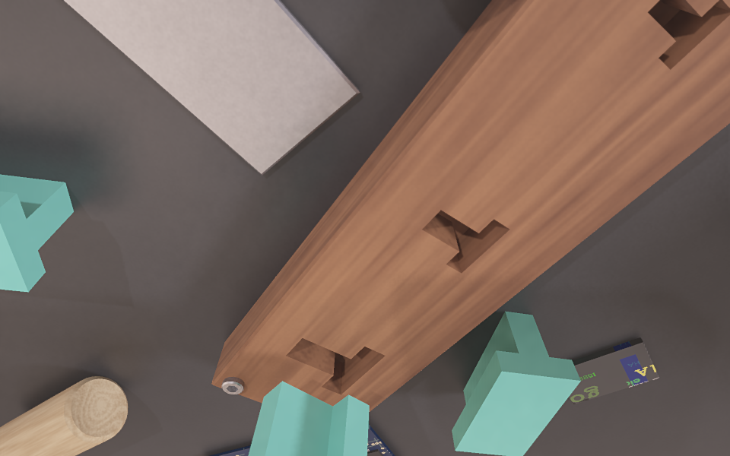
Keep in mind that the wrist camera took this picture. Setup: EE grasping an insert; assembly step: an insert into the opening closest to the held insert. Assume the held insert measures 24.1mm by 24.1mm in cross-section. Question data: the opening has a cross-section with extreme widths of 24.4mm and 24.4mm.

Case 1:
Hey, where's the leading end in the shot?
[309, 406]

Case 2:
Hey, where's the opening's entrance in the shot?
[329, 362]

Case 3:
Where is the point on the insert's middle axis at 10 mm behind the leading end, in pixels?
[303, 441]

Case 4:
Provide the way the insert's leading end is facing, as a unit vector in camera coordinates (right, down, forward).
[0.04, -0.57, 0.82]

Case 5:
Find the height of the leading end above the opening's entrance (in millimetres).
13 mm

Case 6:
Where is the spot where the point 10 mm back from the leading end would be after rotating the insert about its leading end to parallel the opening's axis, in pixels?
[305, 441]

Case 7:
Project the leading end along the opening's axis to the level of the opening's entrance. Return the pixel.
[313, 366]

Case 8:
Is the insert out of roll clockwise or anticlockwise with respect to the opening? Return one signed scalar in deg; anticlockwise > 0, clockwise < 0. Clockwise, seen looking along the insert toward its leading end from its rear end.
-4

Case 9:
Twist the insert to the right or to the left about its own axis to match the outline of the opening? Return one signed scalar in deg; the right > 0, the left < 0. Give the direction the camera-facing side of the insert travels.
-4

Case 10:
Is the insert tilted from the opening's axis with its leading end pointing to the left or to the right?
Right

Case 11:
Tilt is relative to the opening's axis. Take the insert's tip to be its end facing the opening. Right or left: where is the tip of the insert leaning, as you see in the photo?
right

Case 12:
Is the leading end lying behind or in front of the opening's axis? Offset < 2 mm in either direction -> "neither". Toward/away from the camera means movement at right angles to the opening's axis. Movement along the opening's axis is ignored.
Behind

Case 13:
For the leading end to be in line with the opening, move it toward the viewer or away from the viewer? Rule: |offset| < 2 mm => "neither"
Toward

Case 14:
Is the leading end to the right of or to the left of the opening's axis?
Left
